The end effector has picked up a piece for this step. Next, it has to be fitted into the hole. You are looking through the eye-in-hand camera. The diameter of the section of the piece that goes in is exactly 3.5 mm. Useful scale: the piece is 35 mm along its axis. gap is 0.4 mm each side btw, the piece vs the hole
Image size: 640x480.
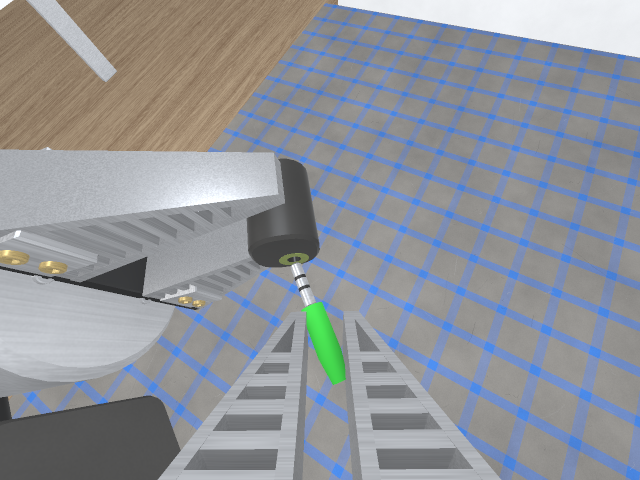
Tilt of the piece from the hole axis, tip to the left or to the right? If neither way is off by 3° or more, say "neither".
Left

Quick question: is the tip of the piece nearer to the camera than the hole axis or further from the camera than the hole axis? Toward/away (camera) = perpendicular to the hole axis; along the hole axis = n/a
Further

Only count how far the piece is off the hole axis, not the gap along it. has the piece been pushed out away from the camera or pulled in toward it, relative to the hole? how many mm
pushed out away from the camera, 3.1 mm
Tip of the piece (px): (295, 264)
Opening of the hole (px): (294, 259)
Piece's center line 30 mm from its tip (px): (333, 363)
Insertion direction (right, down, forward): [-0.15, -0.89, 0.43]
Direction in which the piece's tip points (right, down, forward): [-0.38, -0.85, 0.38]
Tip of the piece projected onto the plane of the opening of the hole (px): (294, 263)
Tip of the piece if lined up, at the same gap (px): (294, 260)
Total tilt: 13°
